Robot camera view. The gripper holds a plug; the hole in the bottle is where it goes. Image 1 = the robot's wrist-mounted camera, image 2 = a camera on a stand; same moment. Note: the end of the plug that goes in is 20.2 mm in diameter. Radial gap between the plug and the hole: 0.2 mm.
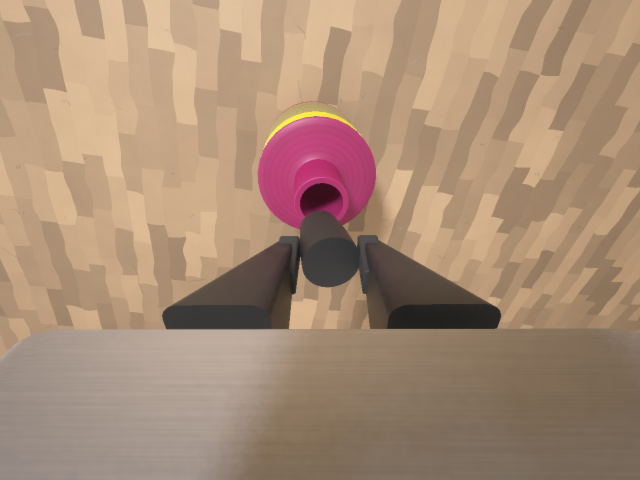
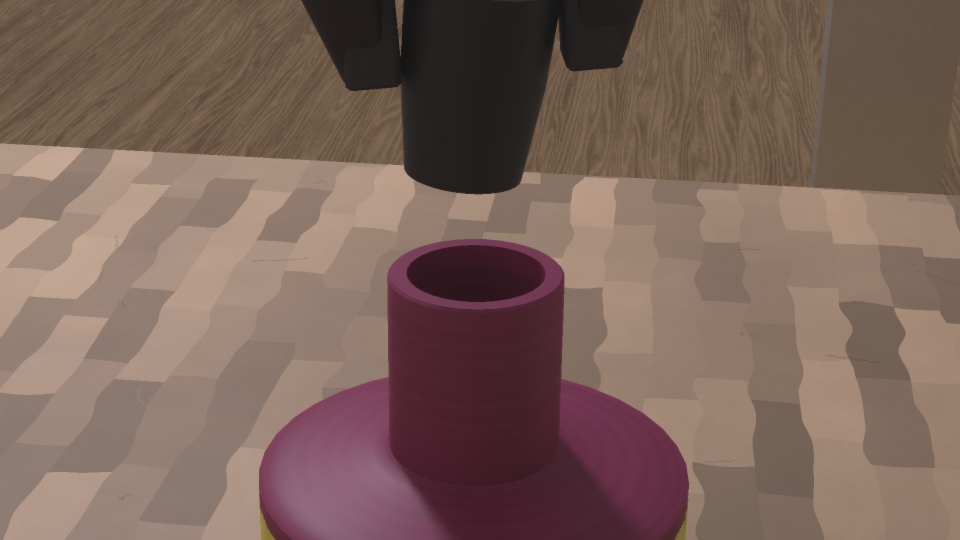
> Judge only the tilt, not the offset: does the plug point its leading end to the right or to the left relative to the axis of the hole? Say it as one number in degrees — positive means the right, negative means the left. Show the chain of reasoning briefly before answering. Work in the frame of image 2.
Leading end at (462, 172)
20 mm back along its center line: (478, 35)
If it were straight, that would be at (463, 34)
The difference has a component of 14.2 px to the right
At about 7.35 px/mm, that's 14.2 / 7.35 = 1.9 mm
Its tail end leans asin(1.9 / 20) = 5° that way, so its leading end points to the left
Answer: -5
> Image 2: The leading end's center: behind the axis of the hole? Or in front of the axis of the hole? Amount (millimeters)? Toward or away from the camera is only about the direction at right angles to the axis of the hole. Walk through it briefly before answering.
Image 2: leading end at (462, 172), hole at (476, 272)
Image 1: leading end at (319, 227), hole at (321, 203)
Let g be the gap along the axis, d the offset away from image 2's camera, and s the offset to the right in image 2
s ≈ -2.1 mm
In image 2 it looks 14.0 mm out along the axis: 0.91 g + 0.41 d = 14.0
In image 1 it looks 10.1 mm out along the axis: 0.41 g - 0.89 d + 0.18 s = 10.1
Solving: g = 17.1 mm, d = -3.9 mm
Answer: in front, 3.9 mm
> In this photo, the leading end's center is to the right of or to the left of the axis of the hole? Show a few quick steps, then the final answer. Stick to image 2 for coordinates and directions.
Leading end at (462, 172), hole at (476, 272)
Gap along the axis ≈ 17.1 mm
Pushed straight in, it lands at (461, 283)
Its miss has a component of 14.1 px to the left
Scale that way ≈ 6.84 px/mm
Offset = 14.1 / 6.84 = 2.1 mm
Answer: left
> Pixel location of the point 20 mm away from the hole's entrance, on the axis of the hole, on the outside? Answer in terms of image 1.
(325, 223)
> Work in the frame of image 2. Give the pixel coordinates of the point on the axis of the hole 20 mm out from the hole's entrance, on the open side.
(477, 144)
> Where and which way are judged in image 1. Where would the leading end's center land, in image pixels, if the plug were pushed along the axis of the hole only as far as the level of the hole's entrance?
(316, 211)
